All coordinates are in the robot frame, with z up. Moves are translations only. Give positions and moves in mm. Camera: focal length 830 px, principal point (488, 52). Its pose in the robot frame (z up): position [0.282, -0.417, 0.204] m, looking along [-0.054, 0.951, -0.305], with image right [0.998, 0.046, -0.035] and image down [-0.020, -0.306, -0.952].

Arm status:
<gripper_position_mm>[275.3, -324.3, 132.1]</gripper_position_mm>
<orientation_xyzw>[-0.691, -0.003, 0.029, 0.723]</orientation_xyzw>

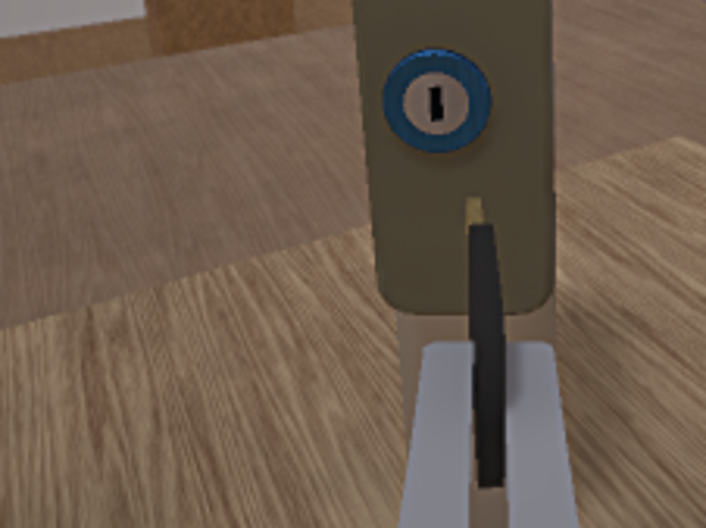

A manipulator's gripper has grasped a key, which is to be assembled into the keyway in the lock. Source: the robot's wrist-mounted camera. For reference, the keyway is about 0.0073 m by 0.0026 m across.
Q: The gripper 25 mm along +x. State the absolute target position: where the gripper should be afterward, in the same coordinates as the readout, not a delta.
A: [300.3, -324.3, 132.1]
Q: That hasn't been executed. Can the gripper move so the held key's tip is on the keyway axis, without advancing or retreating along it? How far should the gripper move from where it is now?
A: [-8.6, 0.0, 8.4]
